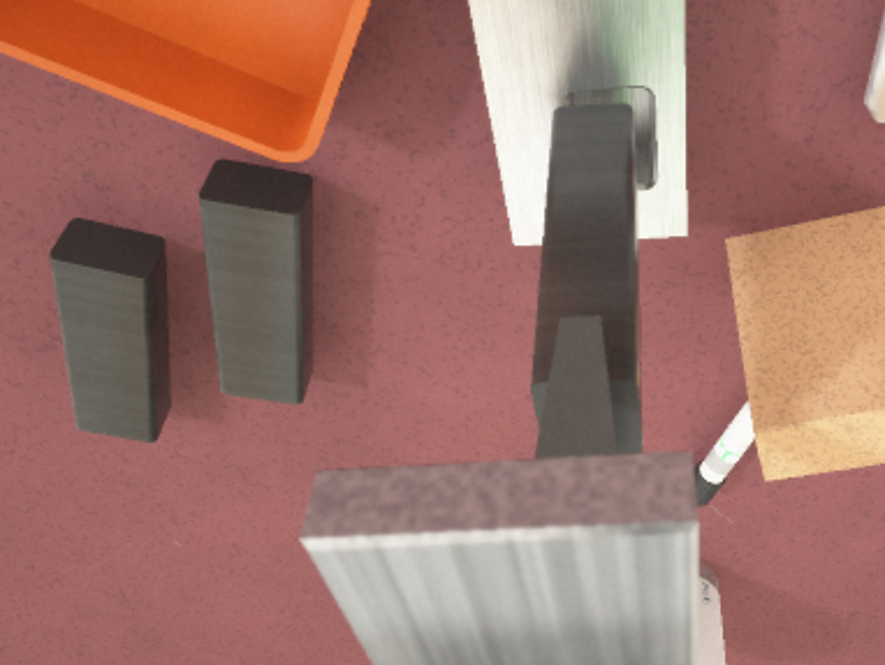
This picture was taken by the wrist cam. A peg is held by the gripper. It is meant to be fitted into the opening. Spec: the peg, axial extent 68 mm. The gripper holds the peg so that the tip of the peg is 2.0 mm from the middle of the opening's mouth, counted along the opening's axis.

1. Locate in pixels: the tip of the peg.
(596, 151)

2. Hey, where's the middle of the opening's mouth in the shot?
(612, 142)

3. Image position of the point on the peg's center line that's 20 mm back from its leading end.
(594, 217)

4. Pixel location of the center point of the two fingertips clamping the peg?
(588, 376)

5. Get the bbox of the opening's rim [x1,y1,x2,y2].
[567, 89, 654, 191]

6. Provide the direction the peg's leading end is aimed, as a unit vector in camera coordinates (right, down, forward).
[0.02, -0.76, 0.65]

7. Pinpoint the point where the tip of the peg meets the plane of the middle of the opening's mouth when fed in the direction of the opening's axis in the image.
(596, 146)

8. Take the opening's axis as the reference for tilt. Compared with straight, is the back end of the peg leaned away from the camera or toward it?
Away from the camera

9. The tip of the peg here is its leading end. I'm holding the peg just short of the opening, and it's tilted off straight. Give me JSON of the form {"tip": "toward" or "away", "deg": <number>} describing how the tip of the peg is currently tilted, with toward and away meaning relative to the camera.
{"tip": "toward", "deg": 3.4}

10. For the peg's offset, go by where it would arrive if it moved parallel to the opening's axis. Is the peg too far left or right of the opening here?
left

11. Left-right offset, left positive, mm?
3.3 mm
